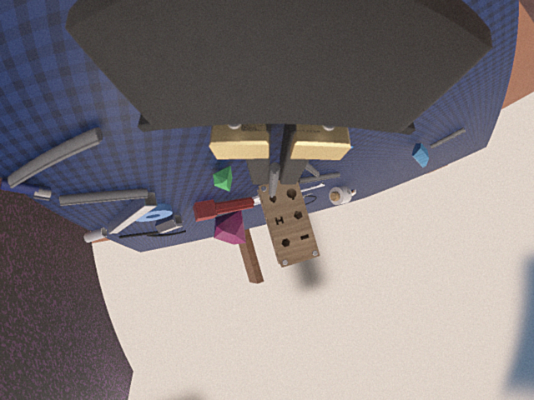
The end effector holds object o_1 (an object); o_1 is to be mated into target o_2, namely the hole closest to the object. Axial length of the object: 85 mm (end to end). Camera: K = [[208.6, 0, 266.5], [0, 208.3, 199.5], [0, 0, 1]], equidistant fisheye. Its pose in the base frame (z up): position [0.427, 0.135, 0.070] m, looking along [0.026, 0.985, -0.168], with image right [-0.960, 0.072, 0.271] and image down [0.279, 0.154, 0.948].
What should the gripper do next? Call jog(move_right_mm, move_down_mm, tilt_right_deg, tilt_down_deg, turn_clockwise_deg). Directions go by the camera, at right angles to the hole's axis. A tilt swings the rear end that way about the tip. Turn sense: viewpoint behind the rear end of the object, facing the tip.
jog(1.9, 0.7, 0, 0, -19)
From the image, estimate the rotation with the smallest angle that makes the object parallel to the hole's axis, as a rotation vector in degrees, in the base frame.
[0, 0, 0]
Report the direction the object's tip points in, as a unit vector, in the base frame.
[0.07, 1.00, 0.00]
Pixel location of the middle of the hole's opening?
(273, 198)
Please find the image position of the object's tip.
(272, 192)
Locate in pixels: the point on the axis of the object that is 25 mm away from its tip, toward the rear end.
(272, 187)
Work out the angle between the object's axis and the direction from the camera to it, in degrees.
12°
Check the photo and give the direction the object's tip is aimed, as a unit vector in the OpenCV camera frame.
[0.00, 0.17, 0.98]
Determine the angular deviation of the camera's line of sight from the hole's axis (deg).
11°
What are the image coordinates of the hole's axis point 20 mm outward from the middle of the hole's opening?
(273, 195)
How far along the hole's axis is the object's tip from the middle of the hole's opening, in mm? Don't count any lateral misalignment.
Unclear from nearly end-on: roughly 26 to 52 mm. A look from the side would settle it.
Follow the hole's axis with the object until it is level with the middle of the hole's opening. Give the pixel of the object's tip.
(271, 197)
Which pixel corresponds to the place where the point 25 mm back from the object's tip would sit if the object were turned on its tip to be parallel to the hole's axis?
(272, 187)
